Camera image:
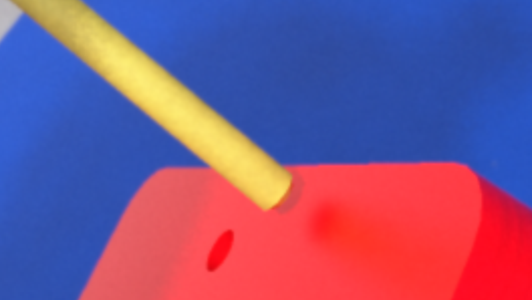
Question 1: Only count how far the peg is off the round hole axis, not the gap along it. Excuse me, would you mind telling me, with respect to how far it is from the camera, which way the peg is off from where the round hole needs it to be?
Too near the camera
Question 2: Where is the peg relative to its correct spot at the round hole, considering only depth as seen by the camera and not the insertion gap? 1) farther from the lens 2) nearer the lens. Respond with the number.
2
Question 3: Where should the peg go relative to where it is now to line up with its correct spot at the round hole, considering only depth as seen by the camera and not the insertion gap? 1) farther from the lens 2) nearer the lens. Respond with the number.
1
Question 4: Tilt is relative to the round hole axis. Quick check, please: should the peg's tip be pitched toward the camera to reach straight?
No
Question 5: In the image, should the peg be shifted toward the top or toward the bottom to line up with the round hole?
Toward the bottom
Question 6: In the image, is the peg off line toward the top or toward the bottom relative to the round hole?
Toward the top
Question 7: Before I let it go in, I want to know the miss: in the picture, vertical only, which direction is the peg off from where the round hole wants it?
Up
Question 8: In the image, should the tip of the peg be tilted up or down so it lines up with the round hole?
up
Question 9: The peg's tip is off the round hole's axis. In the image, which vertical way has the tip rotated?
Down
